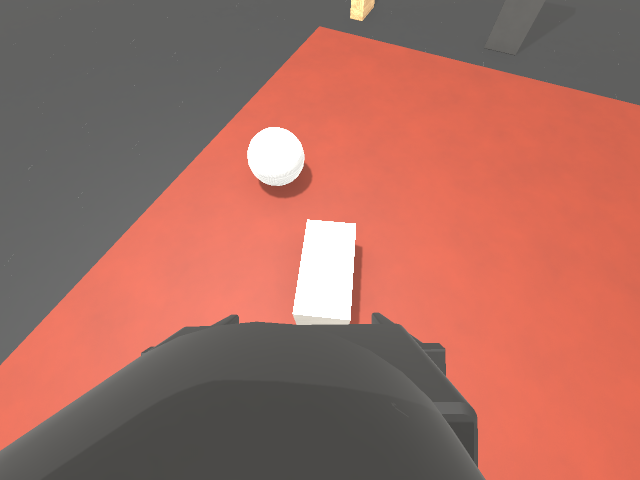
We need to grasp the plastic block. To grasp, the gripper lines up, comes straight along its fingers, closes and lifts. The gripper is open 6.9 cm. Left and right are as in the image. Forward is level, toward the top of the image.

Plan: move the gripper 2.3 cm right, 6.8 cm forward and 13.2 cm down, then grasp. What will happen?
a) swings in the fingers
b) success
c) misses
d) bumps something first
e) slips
d
